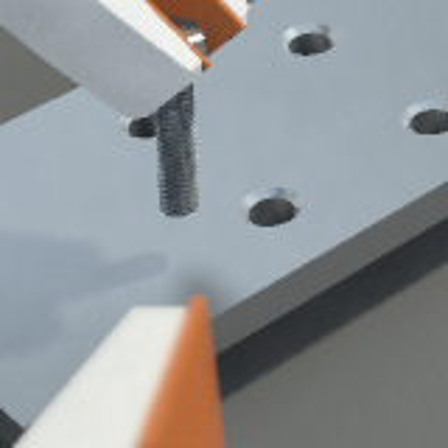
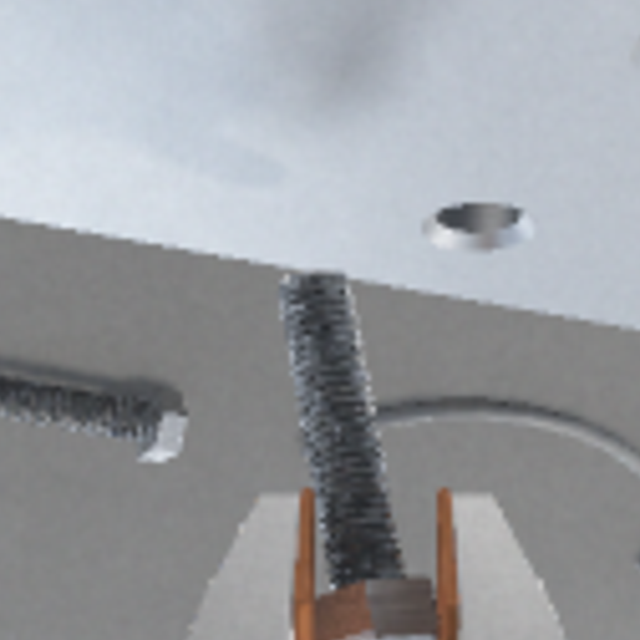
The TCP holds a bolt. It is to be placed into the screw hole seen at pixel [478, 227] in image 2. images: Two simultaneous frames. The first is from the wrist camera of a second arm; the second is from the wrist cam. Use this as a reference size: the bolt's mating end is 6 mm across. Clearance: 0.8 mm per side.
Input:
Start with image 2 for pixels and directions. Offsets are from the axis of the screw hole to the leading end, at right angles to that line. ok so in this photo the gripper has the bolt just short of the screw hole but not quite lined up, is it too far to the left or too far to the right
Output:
too far to the left
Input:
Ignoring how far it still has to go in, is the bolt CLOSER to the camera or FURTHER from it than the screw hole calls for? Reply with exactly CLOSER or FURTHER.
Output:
CLOSER
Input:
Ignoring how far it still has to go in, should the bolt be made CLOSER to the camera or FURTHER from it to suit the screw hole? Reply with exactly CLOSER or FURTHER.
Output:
FURTHER
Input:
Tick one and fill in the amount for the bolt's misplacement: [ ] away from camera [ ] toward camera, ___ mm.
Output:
Toward camera, 7.4 mm
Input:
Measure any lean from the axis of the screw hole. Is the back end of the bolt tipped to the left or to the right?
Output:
right
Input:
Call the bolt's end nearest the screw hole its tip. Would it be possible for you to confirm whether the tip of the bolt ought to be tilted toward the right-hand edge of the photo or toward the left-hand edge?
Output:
It ought to be tilted toward the right-hand edge.
